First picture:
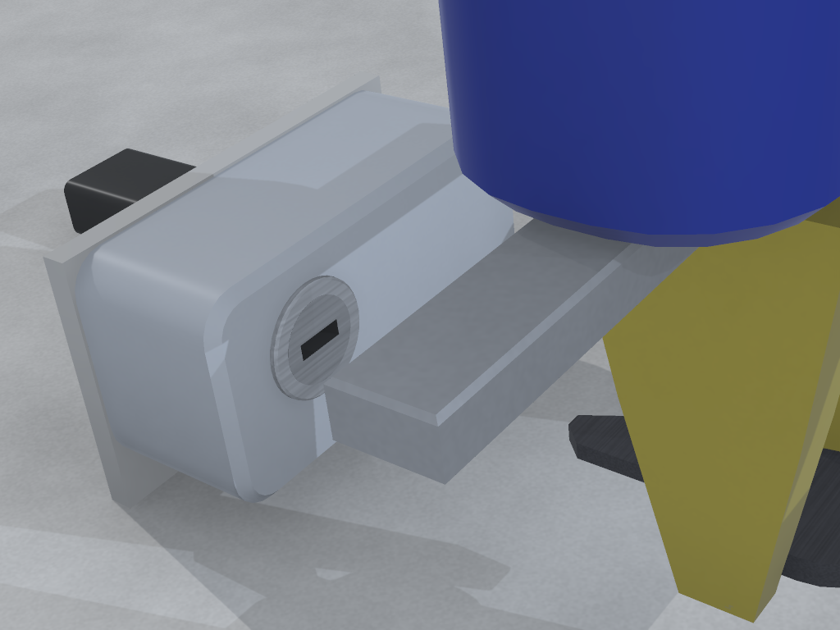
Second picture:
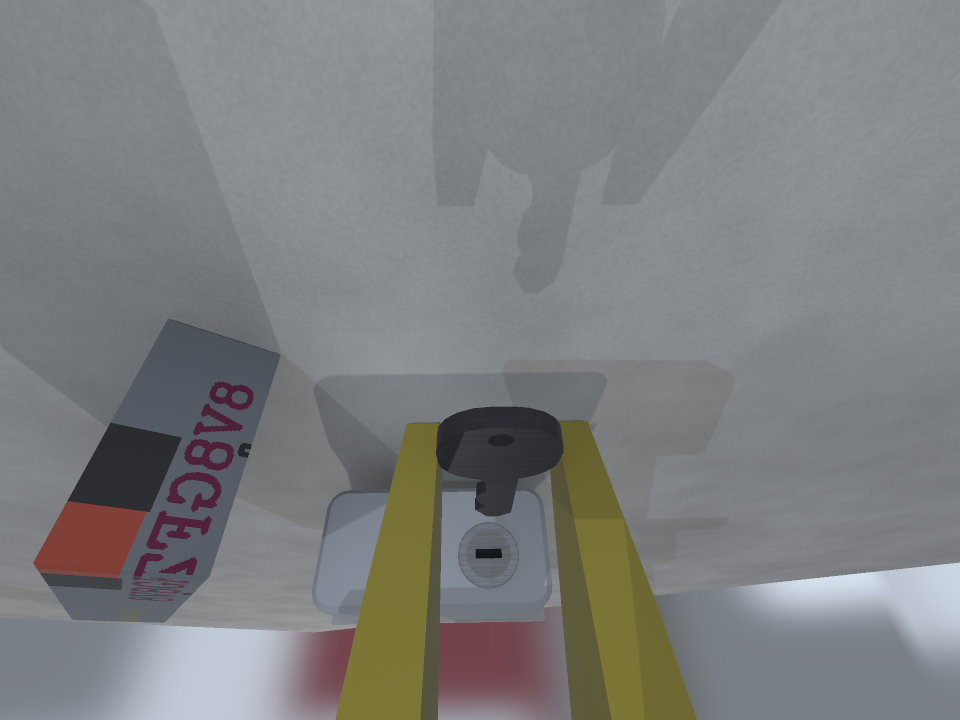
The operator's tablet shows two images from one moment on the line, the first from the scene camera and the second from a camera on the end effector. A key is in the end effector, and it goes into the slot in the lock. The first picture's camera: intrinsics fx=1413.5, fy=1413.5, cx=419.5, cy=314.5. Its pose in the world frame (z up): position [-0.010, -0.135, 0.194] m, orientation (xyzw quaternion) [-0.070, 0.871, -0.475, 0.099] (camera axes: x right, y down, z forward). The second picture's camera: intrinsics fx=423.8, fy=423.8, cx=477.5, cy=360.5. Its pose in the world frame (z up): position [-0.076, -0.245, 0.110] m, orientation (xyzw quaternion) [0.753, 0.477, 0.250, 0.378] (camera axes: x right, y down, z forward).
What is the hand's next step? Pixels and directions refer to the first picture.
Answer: It's lined up and straight, so push it straight in.
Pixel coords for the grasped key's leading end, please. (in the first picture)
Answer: [573, 427]
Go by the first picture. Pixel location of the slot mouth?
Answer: [319, 339]
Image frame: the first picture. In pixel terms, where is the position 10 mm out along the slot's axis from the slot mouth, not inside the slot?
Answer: [371, 357]
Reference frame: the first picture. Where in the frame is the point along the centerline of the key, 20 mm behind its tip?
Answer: [711, 475]
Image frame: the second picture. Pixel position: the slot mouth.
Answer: [488, 553]
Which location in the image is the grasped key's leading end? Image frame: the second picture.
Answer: [492, 510]
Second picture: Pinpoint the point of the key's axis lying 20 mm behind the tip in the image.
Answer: [495, 479]
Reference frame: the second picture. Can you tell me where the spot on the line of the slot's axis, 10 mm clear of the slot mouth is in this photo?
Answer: [489, 546]
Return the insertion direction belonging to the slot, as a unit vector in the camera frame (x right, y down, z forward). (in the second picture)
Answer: [0.00, 0.59, 0.81]
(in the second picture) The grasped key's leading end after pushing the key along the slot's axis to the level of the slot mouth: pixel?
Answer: [488, 553]
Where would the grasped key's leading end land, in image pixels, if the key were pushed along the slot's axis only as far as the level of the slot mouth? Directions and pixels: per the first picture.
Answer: [320, 339]
